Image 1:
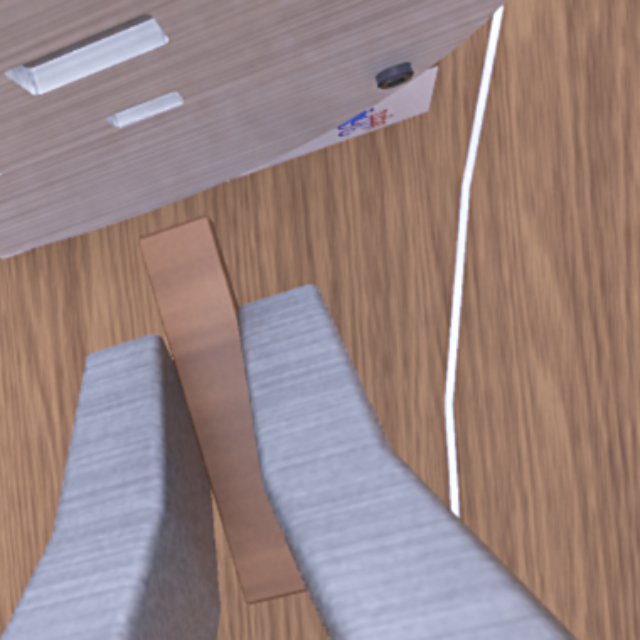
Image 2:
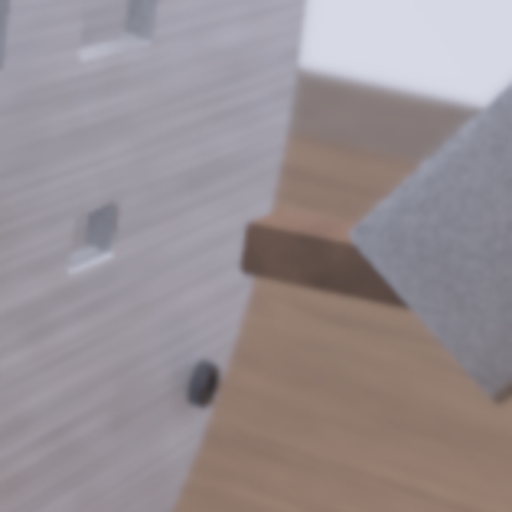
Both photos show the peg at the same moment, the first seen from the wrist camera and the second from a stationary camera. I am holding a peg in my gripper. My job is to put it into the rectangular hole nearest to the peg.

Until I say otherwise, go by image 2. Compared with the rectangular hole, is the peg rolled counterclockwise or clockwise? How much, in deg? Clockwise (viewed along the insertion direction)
Clockwise, 3 degrees
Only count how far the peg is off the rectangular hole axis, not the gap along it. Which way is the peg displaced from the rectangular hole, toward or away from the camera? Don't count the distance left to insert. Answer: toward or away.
toward
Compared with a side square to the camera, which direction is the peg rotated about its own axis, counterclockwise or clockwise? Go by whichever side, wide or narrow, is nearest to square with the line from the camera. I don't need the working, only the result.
Counterclockwise
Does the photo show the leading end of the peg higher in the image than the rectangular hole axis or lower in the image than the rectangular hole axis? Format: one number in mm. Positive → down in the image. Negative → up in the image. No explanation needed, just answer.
-2.9
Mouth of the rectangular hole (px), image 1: (144, 110)
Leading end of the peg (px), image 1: (174, 227)
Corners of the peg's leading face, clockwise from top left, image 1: (139, 236), (204, 214), (209, 219), (147, 240)
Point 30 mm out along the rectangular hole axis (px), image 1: (210, 341)
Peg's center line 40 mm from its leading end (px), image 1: (269, 545)
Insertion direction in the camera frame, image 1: [-0.27, -0.96, 0.01]
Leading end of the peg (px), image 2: (258, 240)
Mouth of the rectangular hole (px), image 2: (94, 236)
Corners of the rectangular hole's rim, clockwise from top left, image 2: (75, 218), (119, 202), (112, 253), (69, 272)
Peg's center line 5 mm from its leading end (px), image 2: (312, 251)
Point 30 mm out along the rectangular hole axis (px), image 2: (409, 307)
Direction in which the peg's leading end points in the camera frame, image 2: [-0.87, -0.23, 0.45]
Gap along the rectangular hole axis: 15.6 mm
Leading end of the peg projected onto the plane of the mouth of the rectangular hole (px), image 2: (99, 205)
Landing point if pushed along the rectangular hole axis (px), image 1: (139, 104)
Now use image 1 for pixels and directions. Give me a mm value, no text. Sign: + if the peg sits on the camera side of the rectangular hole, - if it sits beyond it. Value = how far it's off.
2.9
